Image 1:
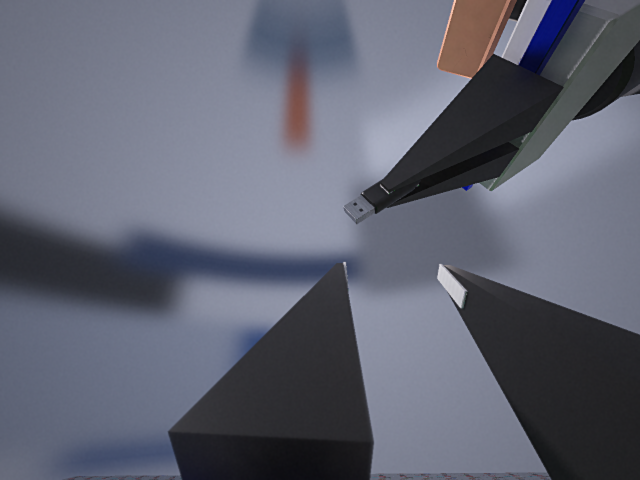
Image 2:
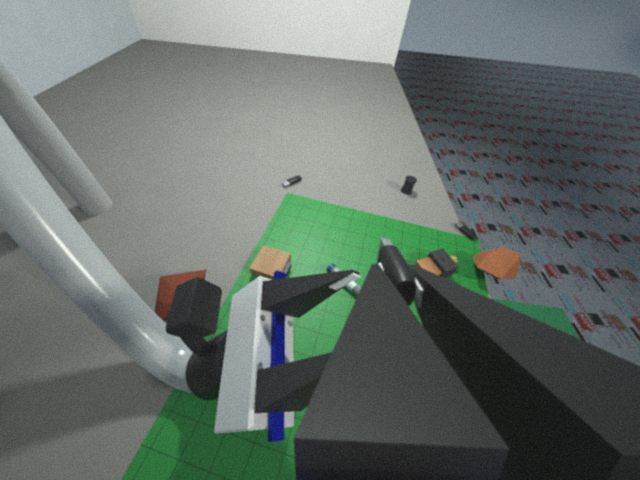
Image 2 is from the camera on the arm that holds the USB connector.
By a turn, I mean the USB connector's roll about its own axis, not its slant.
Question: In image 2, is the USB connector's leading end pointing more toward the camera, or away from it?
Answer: Away
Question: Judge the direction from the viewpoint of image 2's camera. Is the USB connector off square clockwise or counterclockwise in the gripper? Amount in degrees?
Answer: Clockwise, 6°
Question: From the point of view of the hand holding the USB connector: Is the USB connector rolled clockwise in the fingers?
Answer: Yes
